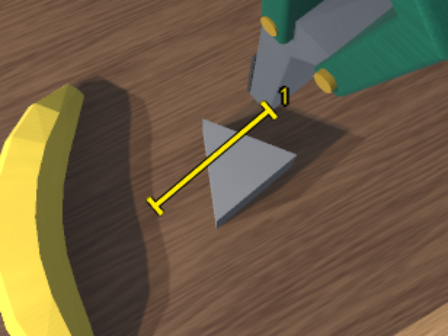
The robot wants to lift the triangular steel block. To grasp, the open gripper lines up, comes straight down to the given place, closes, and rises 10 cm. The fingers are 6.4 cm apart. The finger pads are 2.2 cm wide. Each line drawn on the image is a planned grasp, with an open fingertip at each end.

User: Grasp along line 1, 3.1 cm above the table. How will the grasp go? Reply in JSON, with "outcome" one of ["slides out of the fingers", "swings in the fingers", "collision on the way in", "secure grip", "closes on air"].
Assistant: {"outcome": "closes on air"}
